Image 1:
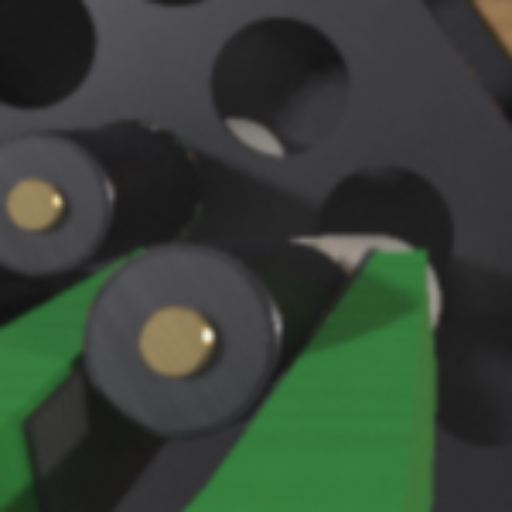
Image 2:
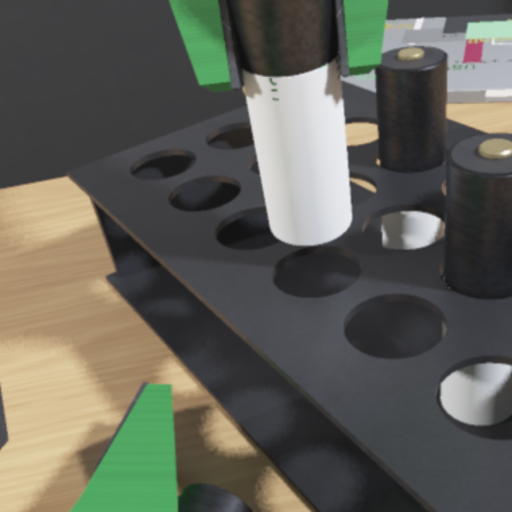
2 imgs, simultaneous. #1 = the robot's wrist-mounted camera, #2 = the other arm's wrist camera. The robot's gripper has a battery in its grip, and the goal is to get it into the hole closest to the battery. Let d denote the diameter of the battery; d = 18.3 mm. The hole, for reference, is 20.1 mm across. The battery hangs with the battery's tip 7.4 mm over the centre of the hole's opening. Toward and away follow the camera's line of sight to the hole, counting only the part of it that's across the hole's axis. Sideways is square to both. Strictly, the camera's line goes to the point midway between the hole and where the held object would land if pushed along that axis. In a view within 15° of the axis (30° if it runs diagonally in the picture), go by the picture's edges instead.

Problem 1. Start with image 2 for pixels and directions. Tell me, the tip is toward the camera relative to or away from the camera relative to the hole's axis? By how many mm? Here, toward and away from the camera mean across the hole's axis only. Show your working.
Image 2: tip at [310, 221], hole at [316, 270]
Image 1: tip at [373, 302], hole at [385, 234]
Let g be the gap along the axis, d the offset away from image 2's camera, and s the offset to the right in image 2
s ≈ 0.1 mm
In image 2 it looks 11.1 mm out along the axis: 0.83 g + 0.56 d = 11.1
In image 1 it looks 8.2 mm across the axis (down is positive): 0.94 d - 0.33 s = 8.2
Solving: g = 7.5 mm, d = 8.8 mm
Answer: Away, 8.8 mm

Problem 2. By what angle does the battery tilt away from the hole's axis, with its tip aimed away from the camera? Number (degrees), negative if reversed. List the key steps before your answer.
If it were straight, the battery would be seen about 60° from end-on
It's seen about 54° from end-on
Its tail end leans 60 - 54 = 6° toward the camera, so its tip points away from the camera
Answer: +6
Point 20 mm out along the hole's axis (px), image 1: [344, 250]
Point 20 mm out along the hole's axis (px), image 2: [306, 188]
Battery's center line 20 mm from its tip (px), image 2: [300, 140]
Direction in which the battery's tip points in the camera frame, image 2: [0.11, 0.69, 0.72]
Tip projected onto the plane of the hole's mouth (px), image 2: [314, 249]
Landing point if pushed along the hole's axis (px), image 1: [388, 294]
